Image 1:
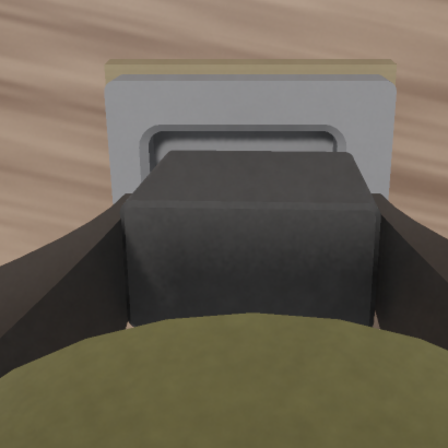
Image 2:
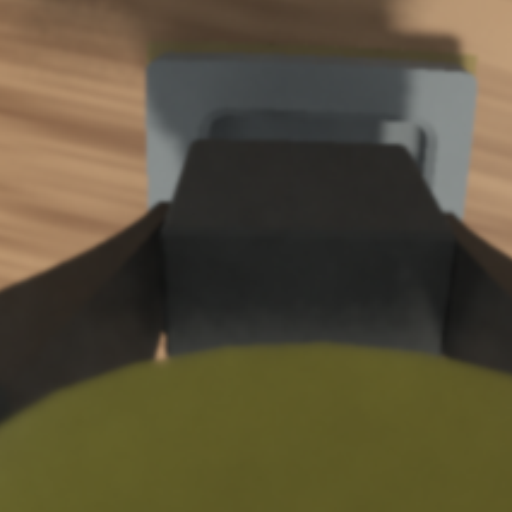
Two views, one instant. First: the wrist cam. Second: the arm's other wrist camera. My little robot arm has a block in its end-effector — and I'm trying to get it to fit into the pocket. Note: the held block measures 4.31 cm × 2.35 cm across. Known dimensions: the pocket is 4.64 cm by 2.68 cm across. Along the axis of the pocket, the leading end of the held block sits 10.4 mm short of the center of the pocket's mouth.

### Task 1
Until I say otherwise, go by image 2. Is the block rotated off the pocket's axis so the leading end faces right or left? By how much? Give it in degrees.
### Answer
Left, 2.5 degrees

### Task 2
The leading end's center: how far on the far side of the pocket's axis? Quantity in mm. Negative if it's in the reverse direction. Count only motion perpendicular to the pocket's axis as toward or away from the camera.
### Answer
-0.4

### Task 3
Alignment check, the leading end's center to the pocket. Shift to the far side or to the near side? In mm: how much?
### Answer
Far side, 0.4 mm

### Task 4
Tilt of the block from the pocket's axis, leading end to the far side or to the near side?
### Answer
Near side

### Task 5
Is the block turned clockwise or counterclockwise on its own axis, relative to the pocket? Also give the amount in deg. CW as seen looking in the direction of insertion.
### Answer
0.0 degrees

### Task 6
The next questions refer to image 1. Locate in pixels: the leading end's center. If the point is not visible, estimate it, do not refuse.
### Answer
(258, 200)

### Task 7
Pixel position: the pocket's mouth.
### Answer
(243, 186)

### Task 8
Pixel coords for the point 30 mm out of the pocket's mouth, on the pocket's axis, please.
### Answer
(240, 228)

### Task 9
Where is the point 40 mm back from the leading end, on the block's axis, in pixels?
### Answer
(250, 261)

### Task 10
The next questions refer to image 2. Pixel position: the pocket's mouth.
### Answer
(316, 181)

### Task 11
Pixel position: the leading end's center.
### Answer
(297, 195)

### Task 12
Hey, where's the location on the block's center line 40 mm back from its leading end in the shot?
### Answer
(307, 290)

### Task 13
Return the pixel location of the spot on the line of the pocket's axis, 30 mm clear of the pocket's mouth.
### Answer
(318, 233)

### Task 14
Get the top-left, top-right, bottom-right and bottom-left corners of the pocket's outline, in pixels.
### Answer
(207, 116), (429, 125), (418, 243), (207, 236)

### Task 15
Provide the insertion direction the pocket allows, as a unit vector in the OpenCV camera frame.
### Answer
[0.00, -0.38, 0.92]

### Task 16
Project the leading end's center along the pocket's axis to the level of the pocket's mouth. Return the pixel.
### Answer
(298, 179)

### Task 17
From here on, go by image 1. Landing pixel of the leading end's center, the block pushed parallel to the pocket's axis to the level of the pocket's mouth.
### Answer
(258, 187)
